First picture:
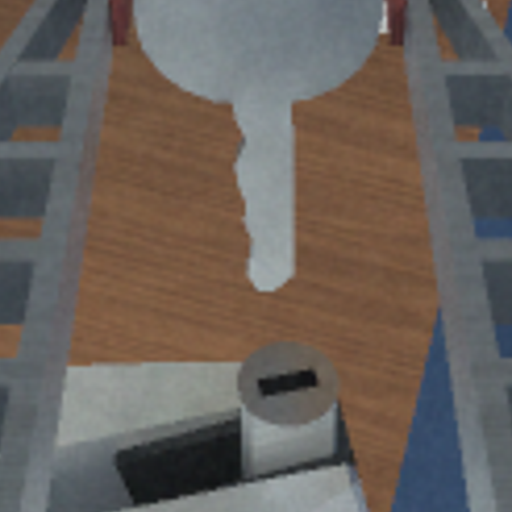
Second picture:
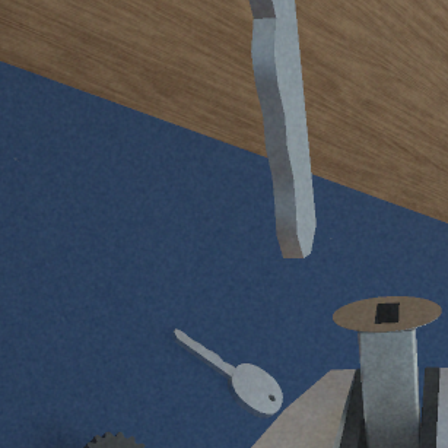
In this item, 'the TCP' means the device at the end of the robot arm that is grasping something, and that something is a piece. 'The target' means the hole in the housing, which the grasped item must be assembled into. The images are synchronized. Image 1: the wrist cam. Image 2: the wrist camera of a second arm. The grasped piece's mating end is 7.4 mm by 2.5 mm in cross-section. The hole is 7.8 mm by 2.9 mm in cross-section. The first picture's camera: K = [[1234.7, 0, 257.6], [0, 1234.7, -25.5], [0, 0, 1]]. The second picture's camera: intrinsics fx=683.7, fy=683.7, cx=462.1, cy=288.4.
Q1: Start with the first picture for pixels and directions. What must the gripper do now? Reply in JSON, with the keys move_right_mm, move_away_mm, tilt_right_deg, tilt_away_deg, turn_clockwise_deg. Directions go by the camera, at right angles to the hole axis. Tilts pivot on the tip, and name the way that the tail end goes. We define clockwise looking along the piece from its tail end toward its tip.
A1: {"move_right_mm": 2.9, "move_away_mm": -9.8, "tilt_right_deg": 1, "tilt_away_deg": 0, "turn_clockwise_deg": -13}
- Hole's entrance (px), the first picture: (287, 382)
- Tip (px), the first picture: (265, 283)
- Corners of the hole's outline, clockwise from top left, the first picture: (256, 379), (313, 368), (319, 385), (261, 397)
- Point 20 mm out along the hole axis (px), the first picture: (288, 275)
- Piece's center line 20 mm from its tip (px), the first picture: (262, 172)
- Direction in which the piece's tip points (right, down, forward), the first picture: [0.02, 0.83, 0.55]
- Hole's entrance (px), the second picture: (387, 313)
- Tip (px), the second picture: (297, 255)
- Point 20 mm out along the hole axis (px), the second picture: (376, 148)
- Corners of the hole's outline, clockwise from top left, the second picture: (377, 303), (399, 302), (398, 323), (374, 324)
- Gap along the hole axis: 7.9 mm
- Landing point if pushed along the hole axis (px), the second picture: (303, 318)
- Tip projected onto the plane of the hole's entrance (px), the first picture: (266, 323)

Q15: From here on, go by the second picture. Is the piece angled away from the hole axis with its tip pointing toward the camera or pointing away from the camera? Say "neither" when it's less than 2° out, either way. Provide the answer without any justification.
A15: neither
